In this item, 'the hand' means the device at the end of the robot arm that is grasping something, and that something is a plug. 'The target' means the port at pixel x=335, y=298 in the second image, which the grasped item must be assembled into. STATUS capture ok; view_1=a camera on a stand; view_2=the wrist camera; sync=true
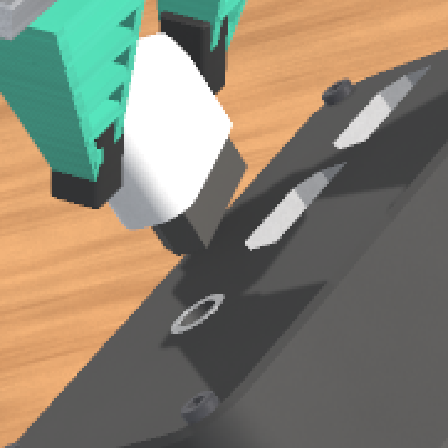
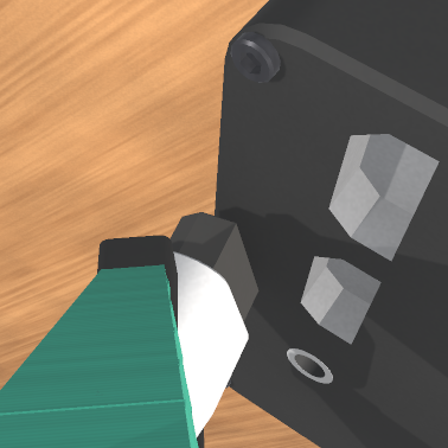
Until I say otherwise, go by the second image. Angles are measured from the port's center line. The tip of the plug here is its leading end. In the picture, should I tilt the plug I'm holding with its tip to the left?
No
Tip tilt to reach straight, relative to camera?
4° away from the camera.
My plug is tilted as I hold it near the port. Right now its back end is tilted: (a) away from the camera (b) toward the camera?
a
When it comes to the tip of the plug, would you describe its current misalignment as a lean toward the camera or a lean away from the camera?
Toward
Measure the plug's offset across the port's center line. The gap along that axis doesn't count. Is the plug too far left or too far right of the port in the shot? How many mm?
Left, 20.0 mm
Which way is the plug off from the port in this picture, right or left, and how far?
Left, 20.0 mm
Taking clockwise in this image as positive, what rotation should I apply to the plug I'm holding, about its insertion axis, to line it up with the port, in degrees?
+12°
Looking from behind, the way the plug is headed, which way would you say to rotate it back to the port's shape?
Clockwise.
